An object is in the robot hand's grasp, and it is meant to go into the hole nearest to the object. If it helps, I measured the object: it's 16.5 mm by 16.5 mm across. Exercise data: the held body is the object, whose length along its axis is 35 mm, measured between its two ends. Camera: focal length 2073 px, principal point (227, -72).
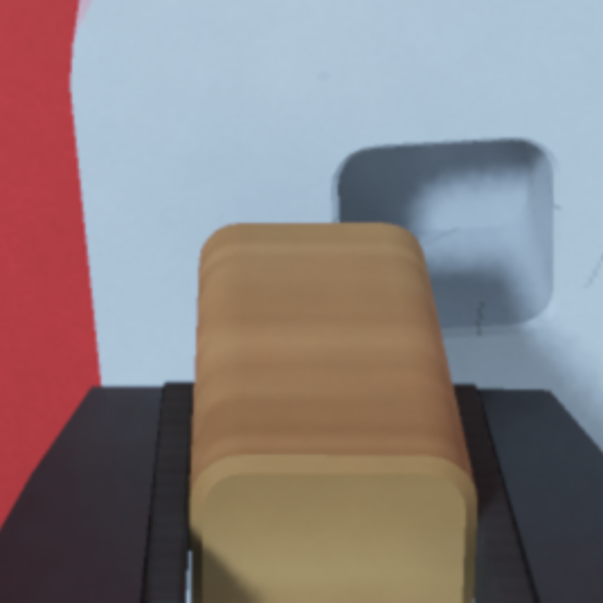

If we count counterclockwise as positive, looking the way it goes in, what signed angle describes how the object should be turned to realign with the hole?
4°

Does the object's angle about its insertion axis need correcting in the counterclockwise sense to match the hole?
Yes.

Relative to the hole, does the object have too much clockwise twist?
Yes.

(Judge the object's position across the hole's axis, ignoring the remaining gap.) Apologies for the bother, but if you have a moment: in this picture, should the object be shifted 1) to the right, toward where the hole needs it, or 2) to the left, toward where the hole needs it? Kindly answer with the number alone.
1

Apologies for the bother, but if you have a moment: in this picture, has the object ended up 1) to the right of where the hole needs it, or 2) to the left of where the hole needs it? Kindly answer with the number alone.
2

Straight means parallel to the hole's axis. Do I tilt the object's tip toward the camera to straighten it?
Yes.

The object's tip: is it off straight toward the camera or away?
Away, by 8°.

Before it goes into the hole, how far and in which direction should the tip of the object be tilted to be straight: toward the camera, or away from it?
8° toward the camera
